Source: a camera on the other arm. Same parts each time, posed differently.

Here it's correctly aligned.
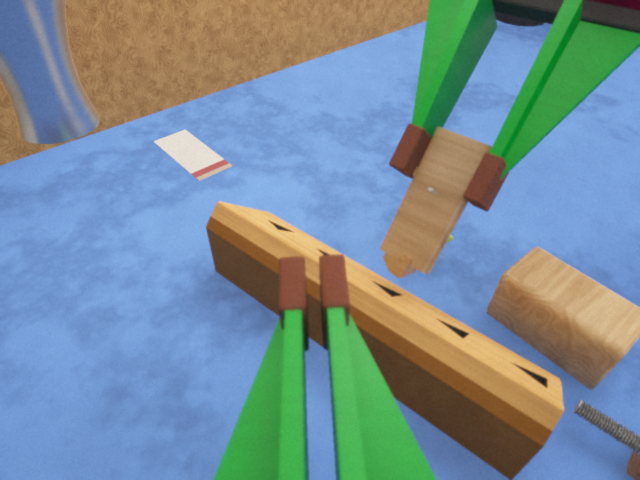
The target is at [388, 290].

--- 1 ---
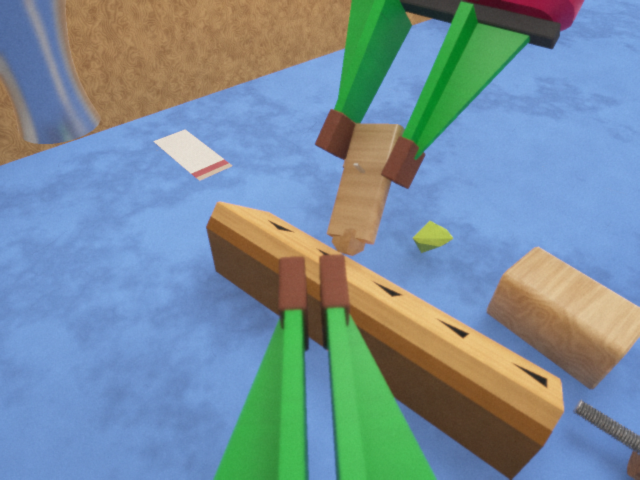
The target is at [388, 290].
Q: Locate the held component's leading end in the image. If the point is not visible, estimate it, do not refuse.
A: [345, 253]

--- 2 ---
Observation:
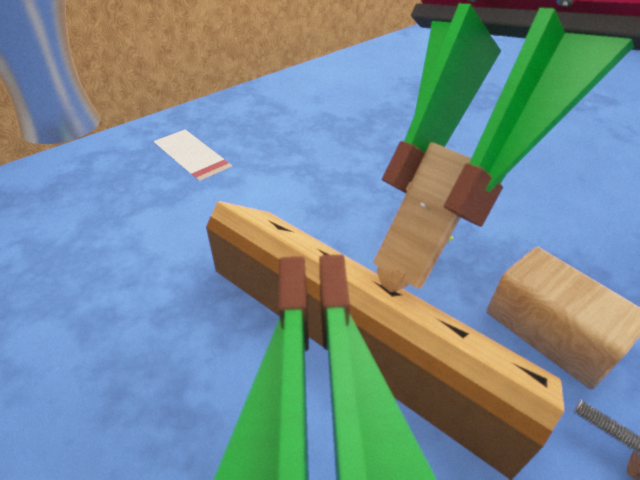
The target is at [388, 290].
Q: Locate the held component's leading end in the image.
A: [389, 289]

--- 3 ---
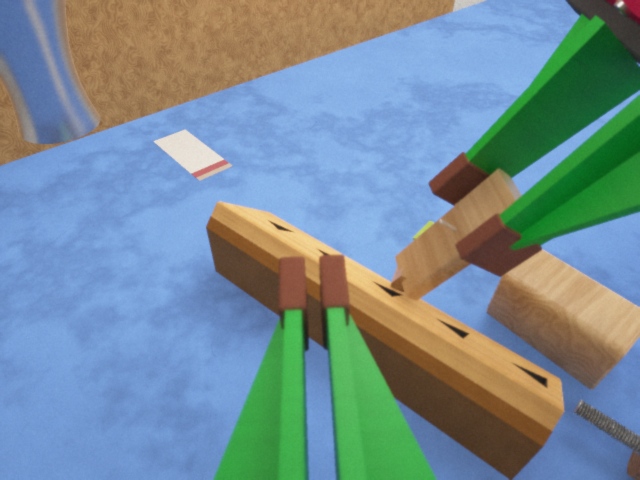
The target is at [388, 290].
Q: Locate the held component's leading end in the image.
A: [395, 285]

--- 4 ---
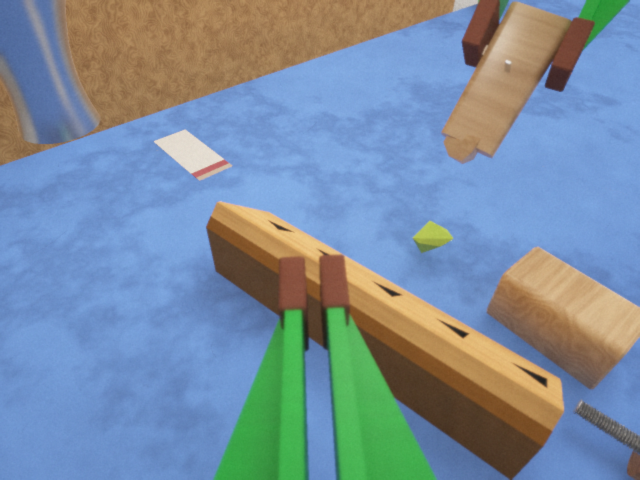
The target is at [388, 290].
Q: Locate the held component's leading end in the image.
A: [457, 160]

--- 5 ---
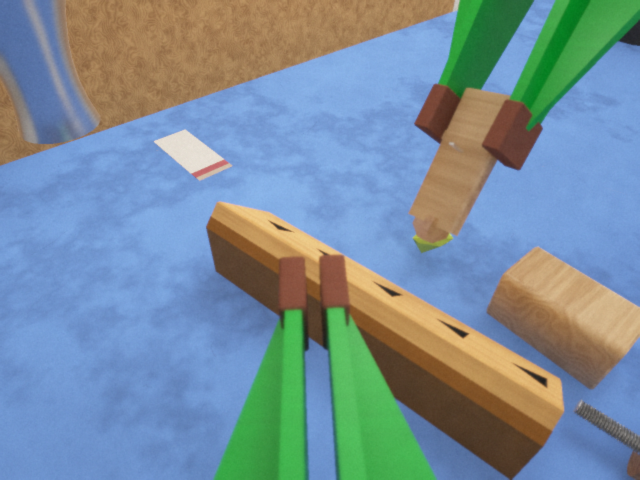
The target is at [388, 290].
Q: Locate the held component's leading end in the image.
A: [424, 239]

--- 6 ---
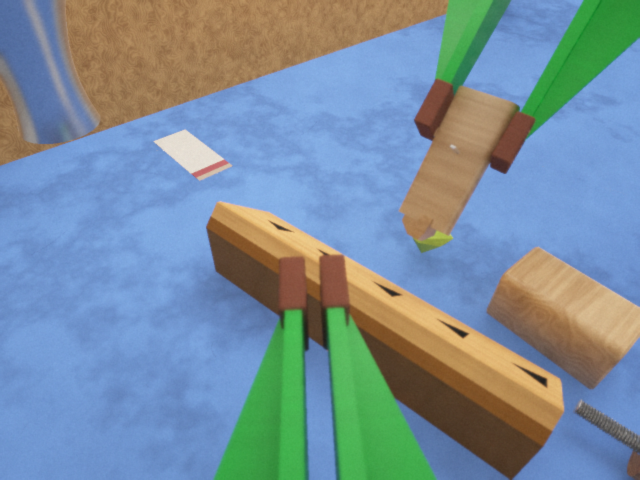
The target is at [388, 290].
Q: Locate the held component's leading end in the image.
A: [415, 238]
